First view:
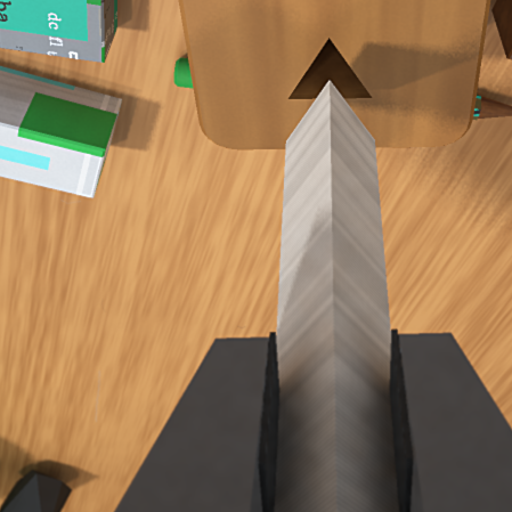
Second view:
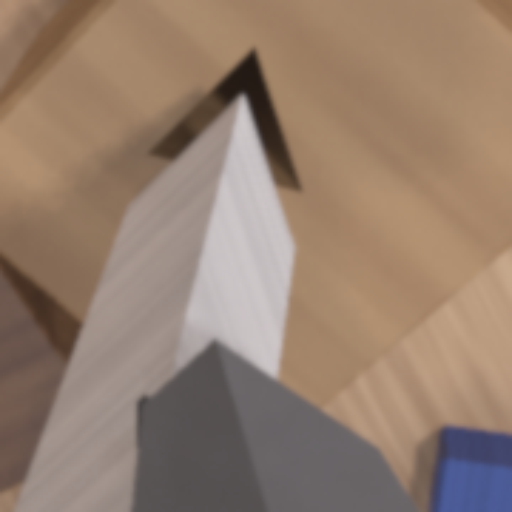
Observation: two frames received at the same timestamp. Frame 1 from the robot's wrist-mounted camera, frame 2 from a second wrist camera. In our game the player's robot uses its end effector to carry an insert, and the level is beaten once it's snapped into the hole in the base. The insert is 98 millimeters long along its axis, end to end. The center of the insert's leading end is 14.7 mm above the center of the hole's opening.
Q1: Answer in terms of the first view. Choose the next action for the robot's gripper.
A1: It's lined up and straight, so guide it straight in.
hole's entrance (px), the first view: (329, 79)
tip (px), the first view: (330, 121)
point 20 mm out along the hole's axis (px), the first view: (330, 137)
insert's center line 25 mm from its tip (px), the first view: (331, 208)
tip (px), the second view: (221, 183)
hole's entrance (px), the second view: (234, 131)
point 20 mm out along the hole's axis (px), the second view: (216, 204)
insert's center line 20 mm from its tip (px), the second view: (199, 269)
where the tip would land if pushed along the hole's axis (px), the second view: (234, 131)
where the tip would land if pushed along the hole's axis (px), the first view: (329, 79)
